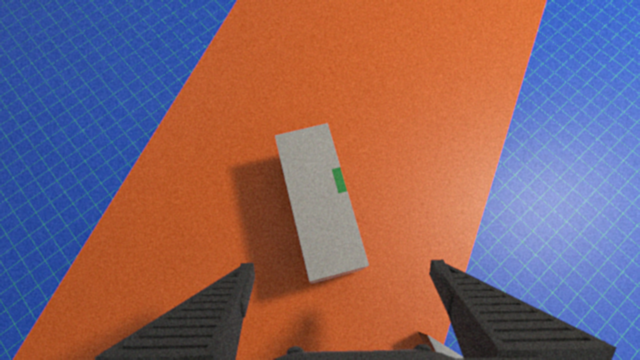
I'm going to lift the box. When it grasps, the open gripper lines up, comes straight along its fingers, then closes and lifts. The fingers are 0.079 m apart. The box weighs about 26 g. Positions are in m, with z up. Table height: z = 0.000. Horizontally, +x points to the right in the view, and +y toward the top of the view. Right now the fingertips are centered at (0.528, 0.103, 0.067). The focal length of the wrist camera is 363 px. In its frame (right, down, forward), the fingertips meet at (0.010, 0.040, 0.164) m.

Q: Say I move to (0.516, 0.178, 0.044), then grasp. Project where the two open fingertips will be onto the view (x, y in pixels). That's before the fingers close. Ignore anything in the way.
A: (249, 138) and (386, 136)

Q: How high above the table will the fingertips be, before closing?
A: 0.044 m

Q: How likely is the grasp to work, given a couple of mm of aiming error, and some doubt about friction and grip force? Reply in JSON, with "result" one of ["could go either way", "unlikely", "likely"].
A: {"result": "unlikely"}

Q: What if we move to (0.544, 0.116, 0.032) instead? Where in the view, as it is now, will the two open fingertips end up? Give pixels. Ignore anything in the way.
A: (296, 251) and (439, 248)

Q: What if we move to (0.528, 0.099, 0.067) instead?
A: (254, 279) and (430, 276)

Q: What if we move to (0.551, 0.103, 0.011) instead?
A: (309, 276) and (441, 274)
